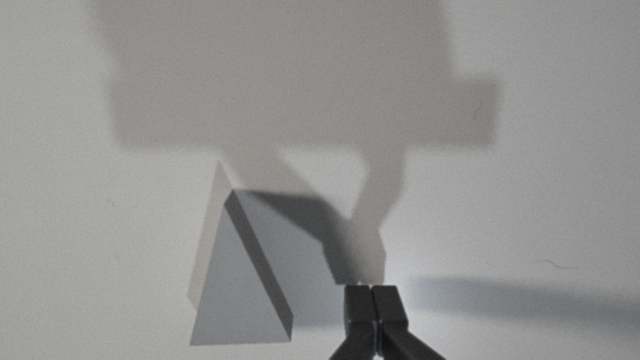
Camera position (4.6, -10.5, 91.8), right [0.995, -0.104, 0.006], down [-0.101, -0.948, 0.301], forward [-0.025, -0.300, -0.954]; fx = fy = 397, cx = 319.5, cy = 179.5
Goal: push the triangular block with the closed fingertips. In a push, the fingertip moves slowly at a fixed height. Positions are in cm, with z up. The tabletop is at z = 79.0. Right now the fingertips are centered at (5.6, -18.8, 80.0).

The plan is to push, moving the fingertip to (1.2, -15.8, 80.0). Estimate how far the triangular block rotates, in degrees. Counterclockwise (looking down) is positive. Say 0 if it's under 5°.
29

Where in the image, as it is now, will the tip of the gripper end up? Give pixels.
(230, 235)

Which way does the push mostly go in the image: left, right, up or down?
left

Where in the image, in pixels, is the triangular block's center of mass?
(239, 288)

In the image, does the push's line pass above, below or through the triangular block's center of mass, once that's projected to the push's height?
Above it
